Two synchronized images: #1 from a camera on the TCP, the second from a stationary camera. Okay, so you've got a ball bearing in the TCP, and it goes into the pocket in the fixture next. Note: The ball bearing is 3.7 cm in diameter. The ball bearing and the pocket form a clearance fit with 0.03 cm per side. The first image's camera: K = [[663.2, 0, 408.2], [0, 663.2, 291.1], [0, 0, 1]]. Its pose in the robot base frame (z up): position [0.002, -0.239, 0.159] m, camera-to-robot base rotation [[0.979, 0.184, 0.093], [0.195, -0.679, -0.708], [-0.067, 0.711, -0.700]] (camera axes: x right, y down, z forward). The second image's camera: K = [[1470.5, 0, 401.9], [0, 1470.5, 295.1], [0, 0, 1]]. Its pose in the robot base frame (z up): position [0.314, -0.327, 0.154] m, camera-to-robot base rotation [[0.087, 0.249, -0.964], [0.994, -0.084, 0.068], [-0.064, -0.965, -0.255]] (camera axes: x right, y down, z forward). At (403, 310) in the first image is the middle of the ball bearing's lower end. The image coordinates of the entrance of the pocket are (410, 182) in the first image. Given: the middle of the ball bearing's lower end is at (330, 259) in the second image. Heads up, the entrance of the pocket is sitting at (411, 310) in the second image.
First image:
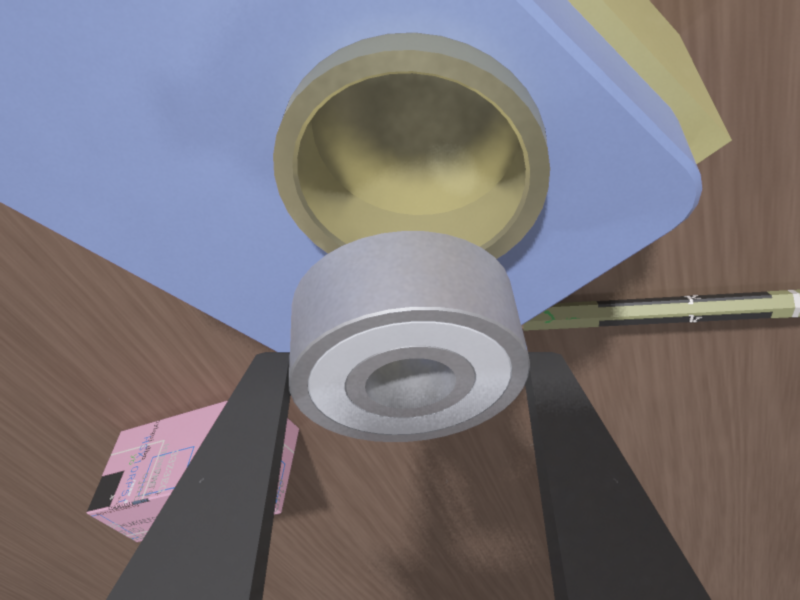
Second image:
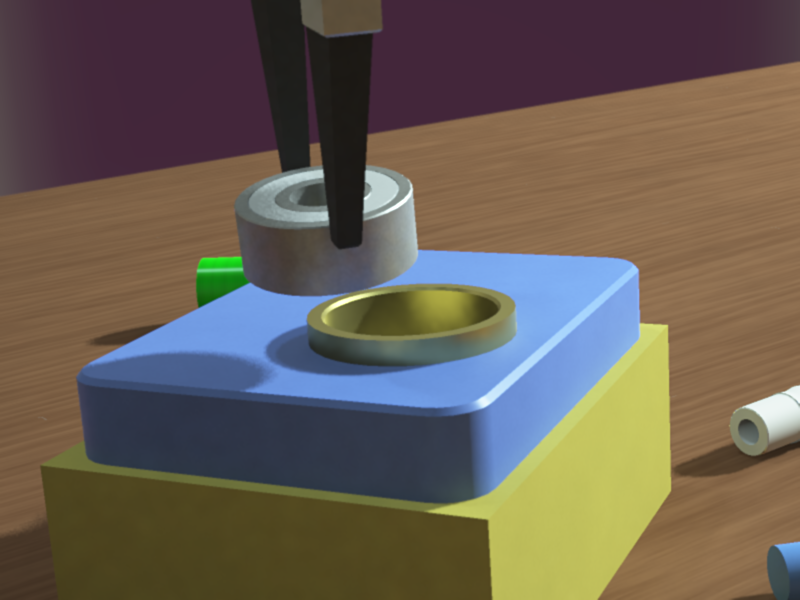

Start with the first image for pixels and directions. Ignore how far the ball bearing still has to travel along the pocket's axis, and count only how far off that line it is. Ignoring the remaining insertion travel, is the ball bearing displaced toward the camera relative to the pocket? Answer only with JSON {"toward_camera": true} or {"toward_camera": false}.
{"toward_camera": false}

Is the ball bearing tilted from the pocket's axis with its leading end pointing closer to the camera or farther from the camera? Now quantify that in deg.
Closer, 3°

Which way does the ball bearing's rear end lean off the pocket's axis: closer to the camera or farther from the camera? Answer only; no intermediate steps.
Farther

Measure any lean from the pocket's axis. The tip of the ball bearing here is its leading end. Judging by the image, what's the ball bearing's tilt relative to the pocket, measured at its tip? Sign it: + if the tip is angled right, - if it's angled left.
-9°

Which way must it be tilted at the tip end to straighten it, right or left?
right
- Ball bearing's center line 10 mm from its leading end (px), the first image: (408, 359)
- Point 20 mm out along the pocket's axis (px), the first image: (401, 265)
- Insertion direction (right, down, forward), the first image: [0.07, -0.71, 0.70]
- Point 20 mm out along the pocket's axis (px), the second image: (405, 219)
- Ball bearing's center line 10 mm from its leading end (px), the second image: (325, 215)
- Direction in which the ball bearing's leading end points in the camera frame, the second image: [0.09, 0.91, 0.41]
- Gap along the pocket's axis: 13.2 mm
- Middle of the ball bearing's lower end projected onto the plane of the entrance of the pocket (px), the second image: (335, 320)
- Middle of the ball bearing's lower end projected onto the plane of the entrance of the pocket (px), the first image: (408, 257)
